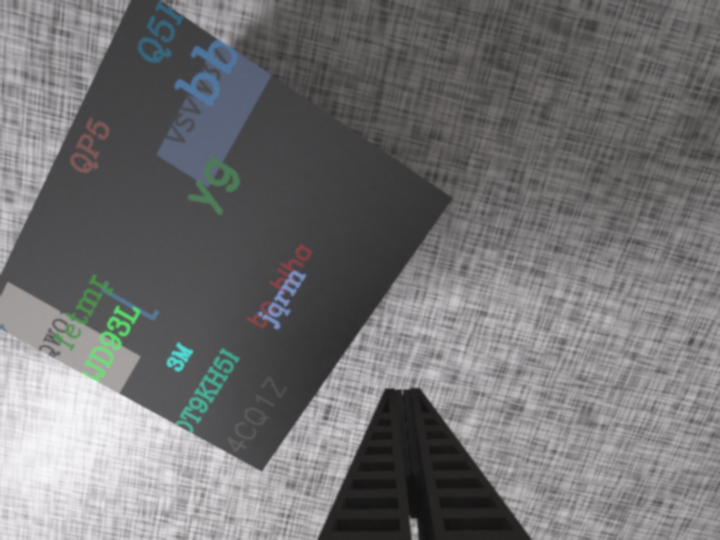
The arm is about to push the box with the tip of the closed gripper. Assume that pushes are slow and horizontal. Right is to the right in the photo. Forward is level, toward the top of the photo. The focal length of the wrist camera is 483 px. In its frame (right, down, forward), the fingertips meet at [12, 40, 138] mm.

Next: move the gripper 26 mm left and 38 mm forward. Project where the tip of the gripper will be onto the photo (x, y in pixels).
[305, 282]

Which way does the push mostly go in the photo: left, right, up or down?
up

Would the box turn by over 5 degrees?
Yes.
